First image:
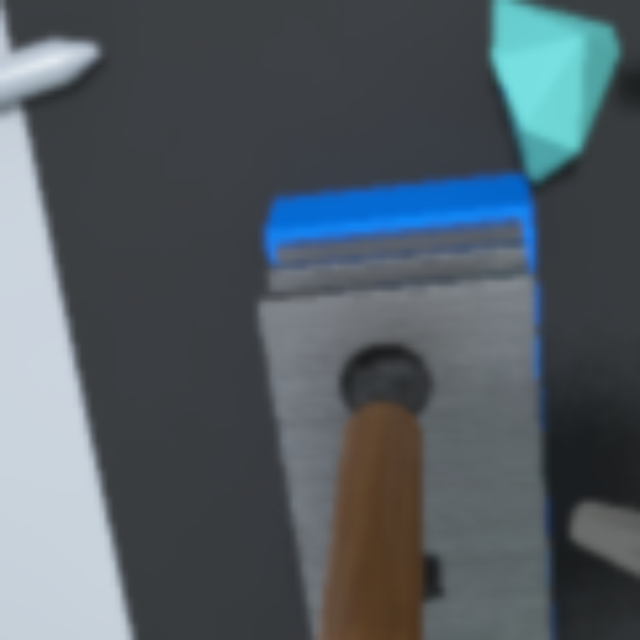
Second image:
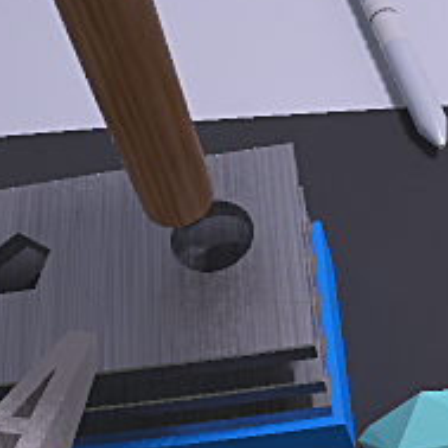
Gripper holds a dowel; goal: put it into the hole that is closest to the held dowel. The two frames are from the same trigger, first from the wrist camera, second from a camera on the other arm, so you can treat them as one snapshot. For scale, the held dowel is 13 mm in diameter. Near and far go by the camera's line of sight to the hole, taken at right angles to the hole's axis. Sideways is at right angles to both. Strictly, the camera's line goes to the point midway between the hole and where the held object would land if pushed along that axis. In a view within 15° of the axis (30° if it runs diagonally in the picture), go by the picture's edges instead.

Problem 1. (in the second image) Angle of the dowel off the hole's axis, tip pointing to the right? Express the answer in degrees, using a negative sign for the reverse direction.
-0.4
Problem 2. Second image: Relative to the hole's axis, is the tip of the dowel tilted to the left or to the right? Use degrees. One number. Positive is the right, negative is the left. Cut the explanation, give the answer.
-0.4
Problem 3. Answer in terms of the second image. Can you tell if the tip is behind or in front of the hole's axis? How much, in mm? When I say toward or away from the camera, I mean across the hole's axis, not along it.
Behind, 1.4 mm
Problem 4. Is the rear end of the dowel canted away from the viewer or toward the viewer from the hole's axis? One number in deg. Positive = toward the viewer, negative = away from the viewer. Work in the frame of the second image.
0.5
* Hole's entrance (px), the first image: (385, 386)
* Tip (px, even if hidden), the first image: (383, 436)
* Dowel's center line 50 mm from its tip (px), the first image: (372, 614)
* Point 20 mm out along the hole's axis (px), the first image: (381, 441)
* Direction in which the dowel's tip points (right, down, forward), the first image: [0.05, -0.49, 0.87]
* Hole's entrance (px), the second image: (212, 235)
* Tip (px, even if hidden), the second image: (179, 200)
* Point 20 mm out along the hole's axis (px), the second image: (187, 170)
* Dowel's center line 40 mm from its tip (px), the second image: (119, 42)
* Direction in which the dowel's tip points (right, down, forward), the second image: [0.10, 0.56, 0.82]
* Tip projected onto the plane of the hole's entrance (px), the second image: (193, 236)
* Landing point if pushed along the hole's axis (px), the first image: (385, 404)
